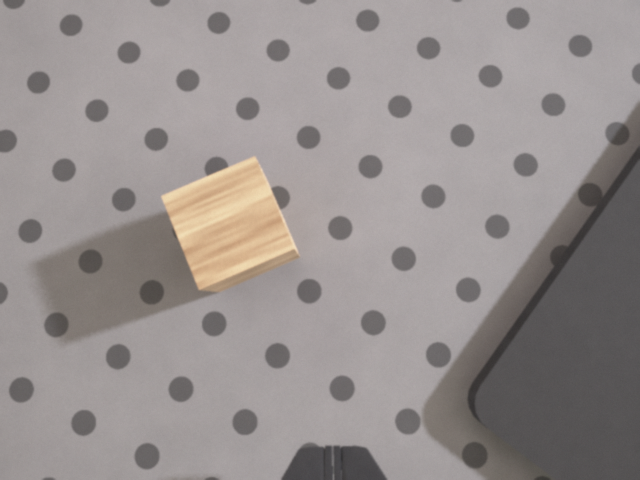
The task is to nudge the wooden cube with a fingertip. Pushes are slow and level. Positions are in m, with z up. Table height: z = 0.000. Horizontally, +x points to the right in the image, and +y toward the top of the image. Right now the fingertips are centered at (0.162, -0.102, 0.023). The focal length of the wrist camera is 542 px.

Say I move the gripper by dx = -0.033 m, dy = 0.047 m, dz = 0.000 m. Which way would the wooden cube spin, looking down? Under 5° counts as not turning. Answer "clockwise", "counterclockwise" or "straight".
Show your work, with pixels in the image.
The push goes from (332, 452) to (207, 270).
In the image, it goes mostly up.
The center of mass is at (236, 229). Projected to the push's height, it's at (230, 224).
The push's line passes left of the center of mass.
Pushing up, left of the center of mass, turns it clockwise.
Answer: clockwise
